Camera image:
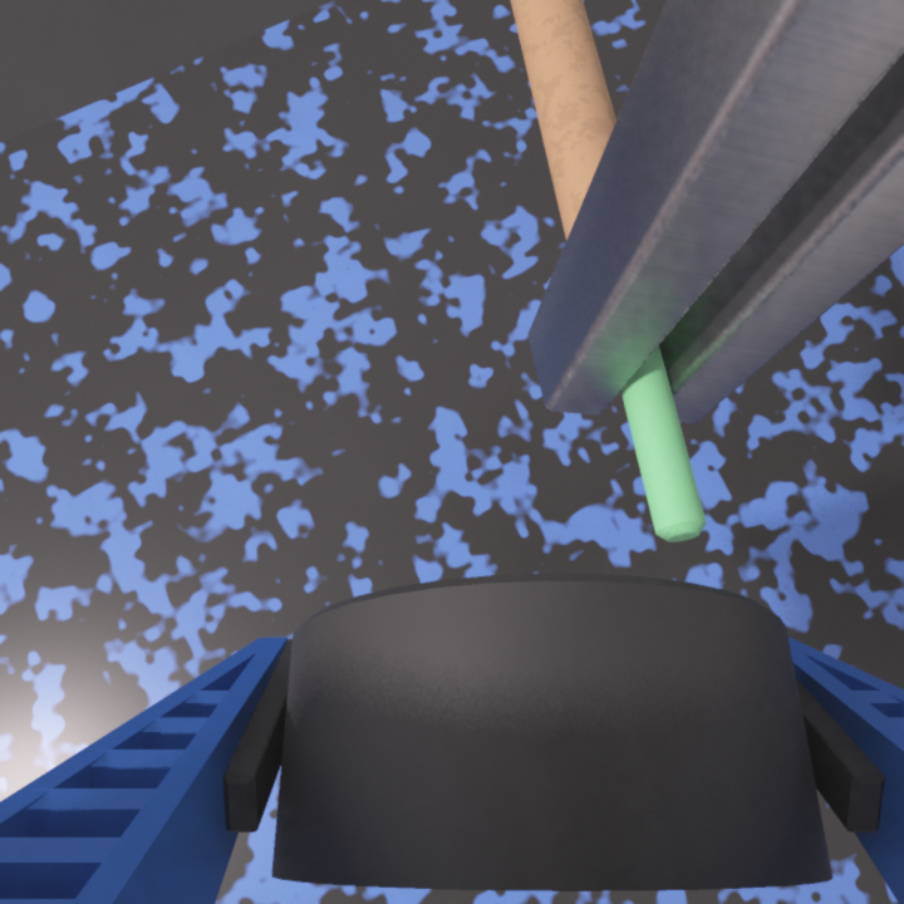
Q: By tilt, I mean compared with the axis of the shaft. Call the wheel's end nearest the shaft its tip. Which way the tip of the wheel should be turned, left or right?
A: It should be turned to the left.
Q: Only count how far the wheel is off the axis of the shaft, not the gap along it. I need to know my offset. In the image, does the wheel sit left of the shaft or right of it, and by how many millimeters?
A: Left of it, 16 mm
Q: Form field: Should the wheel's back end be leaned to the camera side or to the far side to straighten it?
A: The back end should be leaned 6° to the far side.
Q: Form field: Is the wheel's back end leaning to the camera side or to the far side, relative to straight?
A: The back end leans 6° to the camera side.
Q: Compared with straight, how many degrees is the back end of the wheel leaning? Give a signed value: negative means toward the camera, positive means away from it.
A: -6°
